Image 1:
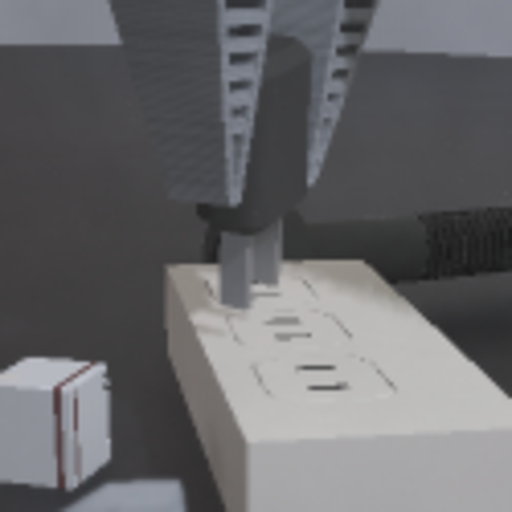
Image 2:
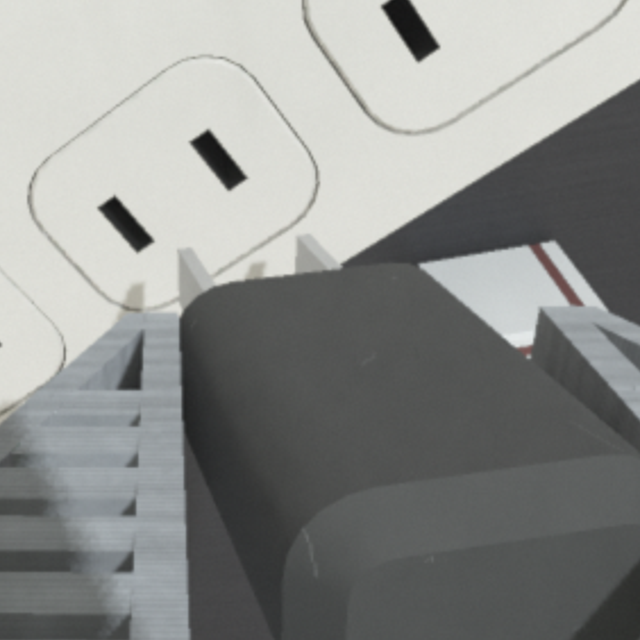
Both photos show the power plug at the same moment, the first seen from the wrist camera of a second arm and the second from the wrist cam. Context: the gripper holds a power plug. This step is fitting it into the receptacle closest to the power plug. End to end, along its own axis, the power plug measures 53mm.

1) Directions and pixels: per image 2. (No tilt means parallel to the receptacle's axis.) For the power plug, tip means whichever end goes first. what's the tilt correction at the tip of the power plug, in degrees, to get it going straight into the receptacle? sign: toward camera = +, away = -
+5°

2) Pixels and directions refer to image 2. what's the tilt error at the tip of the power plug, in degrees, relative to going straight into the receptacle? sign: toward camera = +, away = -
-5°

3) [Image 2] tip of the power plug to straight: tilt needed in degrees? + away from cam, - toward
-5°

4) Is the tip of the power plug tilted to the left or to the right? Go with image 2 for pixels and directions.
The tip is tilted to the left.

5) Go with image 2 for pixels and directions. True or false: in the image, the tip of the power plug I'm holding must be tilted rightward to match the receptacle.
True

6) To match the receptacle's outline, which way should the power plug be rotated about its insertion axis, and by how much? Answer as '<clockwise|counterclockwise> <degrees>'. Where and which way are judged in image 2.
counterclockwise 36

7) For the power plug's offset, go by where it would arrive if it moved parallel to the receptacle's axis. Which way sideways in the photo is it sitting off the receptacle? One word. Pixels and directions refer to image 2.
right

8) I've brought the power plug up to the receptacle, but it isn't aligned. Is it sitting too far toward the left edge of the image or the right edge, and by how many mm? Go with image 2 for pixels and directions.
The right edge, 6.5 mm

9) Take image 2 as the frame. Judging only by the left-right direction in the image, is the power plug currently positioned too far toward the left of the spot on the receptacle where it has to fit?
No

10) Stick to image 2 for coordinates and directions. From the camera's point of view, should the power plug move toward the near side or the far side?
Toward the near side.

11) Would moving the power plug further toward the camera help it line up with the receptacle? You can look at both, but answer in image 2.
Yes

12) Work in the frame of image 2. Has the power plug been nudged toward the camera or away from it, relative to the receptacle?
Away from it
